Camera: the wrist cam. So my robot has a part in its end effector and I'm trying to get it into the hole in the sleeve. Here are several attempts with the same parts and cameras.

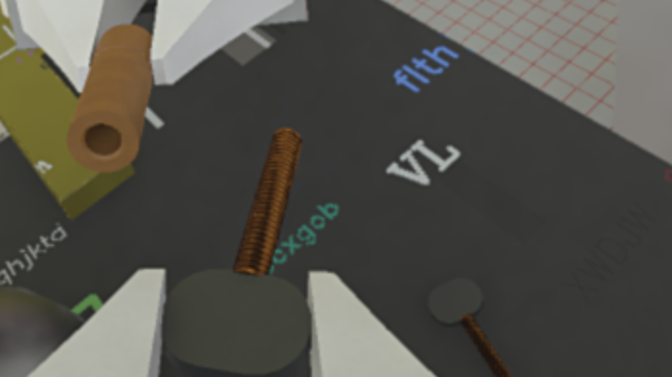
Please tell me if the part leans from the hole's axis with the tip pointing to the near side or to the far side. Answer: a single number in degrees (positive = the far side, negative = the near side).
-9
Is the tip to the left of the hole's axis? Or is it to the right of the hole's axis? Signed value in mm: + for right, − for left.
23.6
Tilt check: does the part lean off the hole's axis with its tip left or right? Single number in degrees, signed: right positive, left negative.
13
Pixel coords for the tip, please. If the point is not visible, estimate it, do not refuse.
[287, 139]
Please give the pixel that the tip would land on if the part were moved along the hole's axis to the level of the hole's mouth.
[287, 136]
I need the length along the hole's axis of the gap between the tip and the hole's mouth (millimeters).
0.6

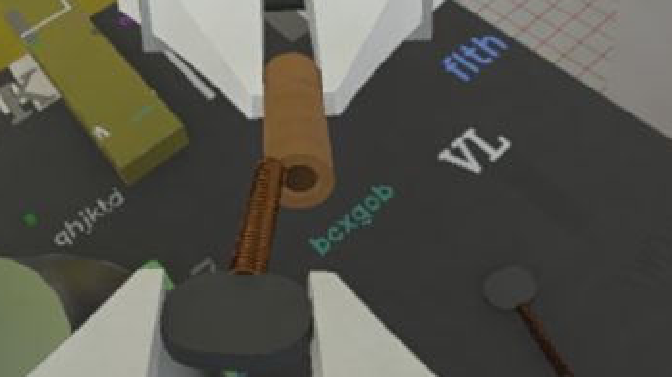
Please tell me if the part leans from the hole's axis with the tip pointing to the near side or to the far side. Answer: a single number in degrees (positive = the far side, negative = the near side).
10
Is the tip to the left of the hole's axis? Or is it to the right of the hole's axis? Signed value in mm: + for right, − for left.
-3.7
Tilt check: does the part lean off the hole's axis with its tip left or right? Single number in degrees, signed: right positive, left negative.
8
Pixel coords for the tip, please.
[271, 169]
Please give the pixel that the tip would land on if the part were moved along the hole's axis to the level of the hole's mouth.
[271, 157]
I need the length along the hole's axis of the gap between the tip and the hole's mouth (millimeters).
2.3

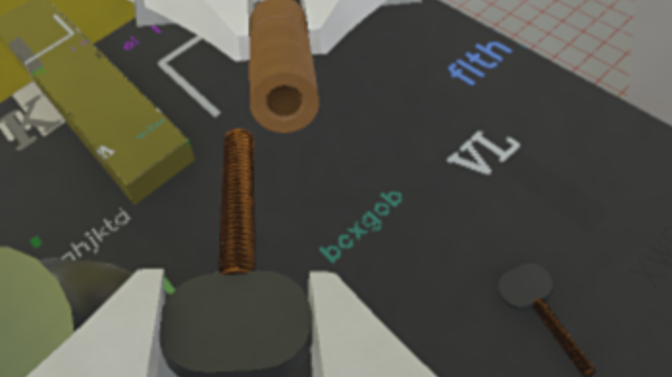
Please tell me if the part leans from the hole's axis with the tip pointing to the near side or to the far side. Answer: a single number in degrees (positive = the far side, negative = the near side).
-7
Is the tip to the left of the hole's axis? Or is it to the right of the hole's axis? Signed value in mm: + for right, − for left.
-6.2
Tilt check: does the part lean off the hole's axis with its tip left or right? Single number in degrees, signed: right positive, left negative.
0
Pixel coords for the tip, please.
[238, 139]
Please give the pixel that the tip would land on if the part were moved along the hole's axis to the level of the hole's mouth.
[239, 110]
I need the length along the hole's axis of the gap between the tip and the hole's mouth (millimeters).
6.5

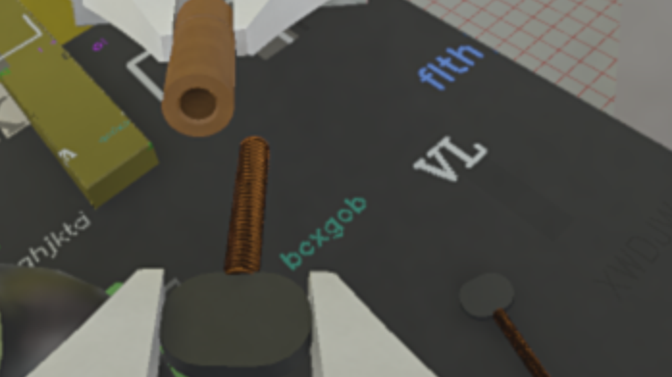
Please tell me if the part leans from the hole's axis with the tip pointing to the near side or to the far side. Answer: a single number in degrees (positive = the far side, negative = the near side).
-4
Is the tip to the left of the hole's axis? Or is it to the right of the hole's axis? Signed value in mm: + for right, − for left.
7.6
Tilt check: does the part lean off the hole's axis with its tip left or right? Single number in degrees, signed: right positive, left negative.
4
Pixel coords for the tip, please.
[254, 147]
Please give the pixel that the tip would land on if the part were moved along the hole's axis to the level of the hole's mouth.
[254, 139]
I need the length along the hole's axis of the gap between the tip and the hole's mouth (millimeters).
1.8

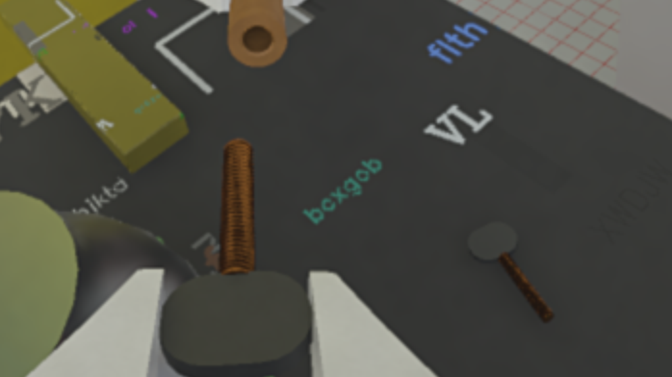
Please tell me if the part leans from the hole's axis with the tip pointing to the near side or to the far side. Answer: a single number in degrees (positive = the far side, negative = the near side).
-2
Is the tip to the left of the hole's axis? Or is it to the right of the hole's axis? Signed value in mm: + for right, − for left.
-2.8
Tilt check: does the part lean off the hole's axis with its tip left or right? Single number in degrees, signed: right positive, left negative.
0
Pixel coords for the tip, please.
[238, 150]
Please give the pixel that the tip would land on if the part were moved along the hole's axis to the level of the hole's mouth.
[239, 50]
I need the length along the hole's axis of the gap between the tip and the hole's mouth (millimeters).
26.1

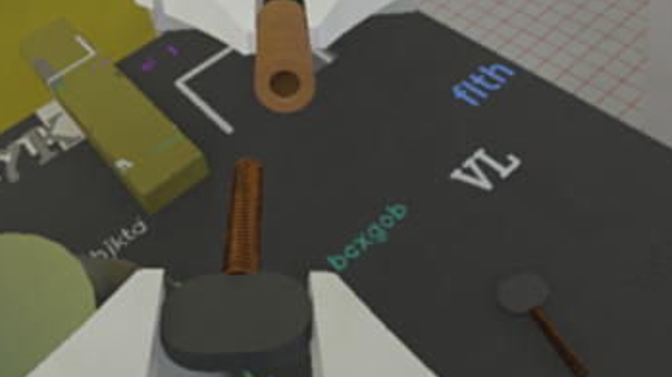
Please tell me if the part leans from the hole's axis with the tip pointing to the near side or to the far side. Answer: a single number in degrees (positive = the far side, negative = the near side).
3
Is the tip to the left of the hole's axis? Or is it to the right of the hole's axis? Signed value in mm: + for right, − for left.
-5.2
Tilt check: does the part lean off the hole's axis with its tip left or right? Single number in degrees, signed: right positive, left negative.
2
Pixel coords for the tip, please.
[248, 170]
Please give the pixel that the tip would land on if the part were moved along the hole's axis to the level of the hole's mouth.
[251, 85]
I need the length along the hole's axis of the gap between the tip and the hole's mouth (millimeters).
22.0

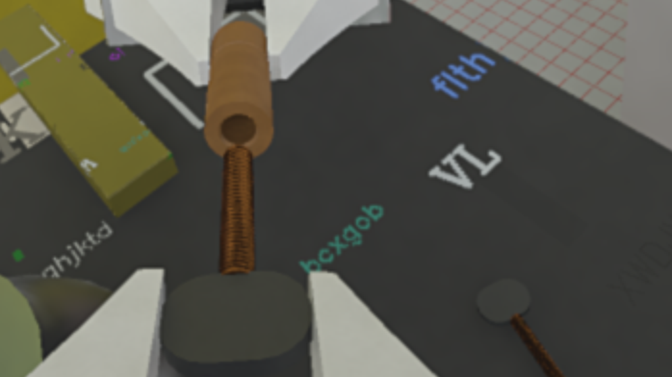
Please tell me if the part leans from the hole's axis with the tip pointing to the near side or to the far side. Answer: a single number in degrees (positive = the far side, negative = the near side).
0
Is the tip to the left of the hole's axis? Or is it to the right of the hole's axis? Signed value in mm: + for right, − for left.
0.0
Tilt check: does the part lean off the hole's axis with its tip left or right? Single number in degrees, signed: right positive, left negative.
0
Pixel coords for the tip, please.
[238, 156]
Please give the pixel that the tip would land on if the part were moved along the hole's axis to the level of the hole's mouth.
[238, 131]
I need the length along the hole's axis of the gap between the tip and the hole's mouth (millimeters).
5.5

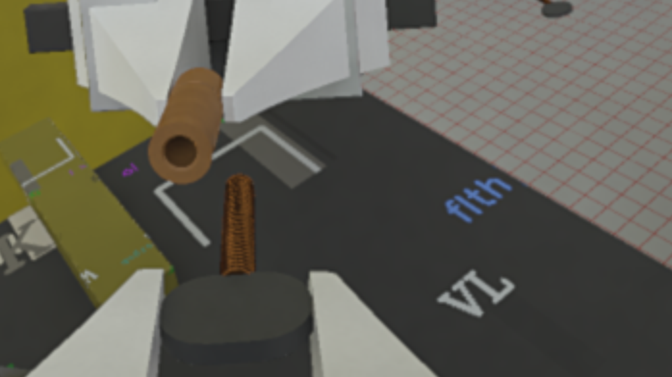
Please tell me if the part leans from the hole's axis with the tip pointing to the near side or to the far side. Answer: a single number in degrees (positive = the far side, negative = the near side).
1
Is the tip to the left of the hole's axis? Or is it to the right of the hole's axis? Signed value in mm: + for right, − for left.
9.1
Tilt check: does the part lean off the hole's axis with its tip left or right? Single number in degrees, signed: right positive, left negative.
-3
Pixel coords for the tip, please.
[239, 187]
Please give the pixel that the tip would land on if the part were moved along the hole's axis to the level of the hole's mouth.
[245, 151]
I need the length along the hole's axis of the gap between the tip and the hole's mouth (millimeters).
10.7
